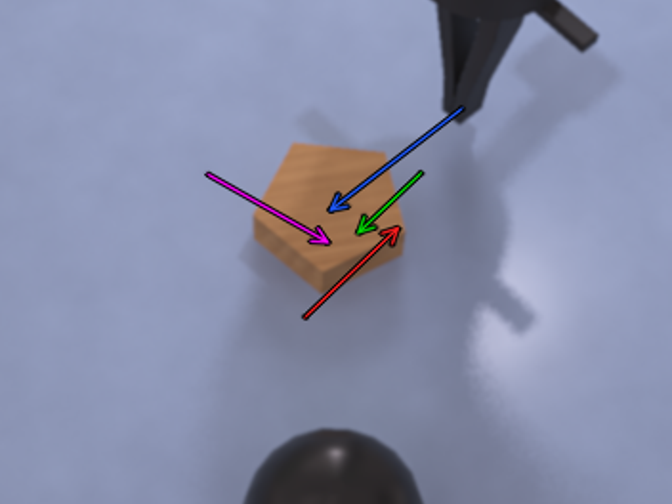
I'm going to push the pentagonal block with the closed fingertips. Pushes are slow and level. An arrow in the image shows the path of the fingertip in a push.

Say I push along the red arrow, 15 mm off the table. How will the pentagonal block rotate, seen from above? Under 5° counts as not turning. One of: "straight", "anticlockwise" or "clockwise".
anticlockwise
